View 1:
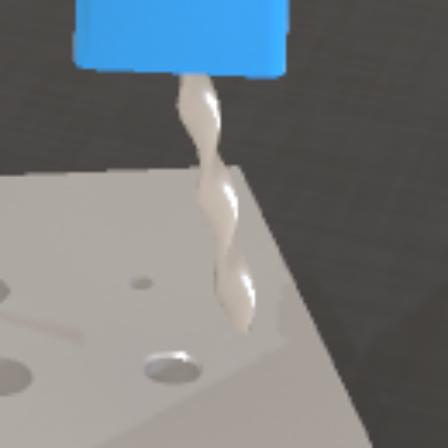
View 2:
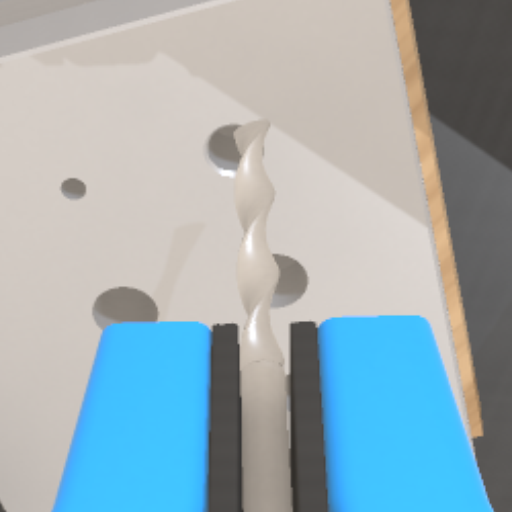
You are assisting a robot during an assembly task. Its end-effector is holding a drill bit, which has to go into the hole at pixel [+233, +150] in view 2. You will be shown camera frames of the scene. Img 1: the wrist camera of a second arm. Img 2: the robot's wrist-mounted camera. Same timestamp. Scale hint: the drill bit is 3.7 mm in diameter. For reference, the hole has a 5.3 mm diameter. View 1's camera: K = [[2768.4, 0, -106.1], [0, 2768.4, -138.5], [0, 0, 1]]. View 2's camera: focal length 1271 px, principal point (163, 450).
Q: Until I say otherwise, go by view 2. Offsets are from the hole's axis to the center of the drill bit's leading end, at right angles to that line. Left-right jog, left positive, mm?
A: 1.8 mm
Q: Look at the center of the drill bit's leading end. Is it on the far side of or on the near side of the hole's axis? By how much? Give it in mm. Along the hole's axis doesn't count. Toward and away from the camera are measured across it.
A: near side, 6.4 mm
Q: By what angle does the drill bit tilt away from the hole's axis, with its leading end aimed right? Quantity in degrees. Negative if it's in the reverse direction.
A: -1
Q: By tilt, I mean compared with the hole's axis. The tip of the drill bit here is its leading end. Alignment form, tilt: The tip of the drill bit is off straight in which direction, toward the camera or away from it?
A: The tip is off straight by 12° toward the camera.
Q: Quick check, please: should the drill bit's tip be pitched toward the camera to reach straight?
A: No
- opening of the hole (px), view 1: (171, 368)
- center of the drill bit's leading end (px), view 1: (240, 323)
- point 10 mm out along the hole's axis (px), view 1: (175, 274)
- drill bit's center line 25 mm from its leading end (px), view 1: (193, 83)
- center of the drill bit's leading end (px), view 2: (252, 128)
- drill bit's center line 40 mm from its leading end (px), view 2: (267, 499)
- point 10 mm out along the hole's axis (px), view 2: (233, 208)
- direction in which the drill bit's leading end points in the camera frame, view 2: [0.01, -0.84, 0.54]
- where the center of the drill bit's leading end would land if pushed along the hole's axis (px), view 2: (251, 93)
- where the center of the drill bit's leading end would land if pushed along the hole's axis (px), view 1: (238, 382)
